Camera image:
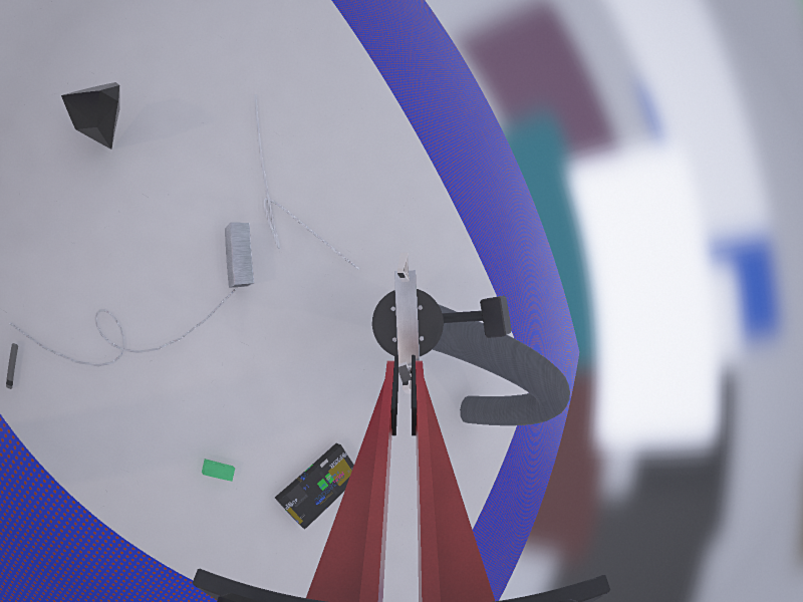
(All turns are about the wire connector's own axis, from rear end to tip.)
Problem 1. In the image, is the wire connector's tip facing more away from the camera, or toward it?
away
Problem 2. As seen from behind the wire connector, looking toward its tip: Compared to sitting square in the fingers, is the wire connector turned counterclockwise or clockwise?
counterclockwise
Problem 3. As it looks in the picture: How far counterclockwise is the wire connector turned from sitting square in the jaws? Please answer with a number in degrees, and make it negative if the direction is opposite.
+20
